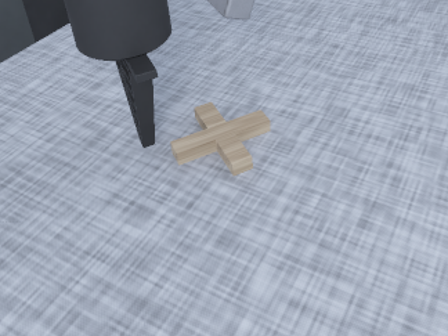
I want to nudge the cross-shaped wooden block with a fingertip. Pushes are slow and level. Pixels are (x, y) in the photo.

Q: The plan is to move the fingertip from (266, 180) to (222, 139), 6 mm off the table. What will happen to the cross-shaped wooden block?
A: It slides along with almost no turn.
